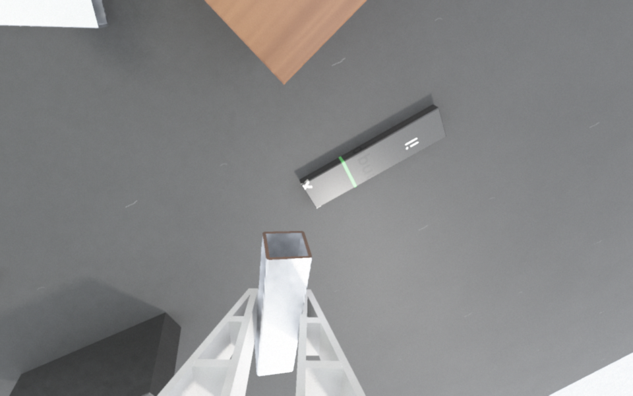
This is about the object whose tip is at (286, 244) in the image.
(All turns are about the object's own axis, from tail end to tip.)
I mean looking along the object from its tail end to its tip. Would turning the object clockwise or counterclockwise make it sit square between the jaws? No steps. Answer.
counterclockwise
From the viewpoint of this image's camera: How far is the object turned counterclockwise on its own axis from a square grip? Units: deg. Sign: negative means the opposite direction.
12.6
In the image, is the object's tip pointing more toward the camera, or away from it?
toward
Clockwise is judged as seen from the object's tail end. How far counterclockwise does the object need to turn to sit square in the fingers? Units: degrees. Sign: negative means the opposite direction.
12.6
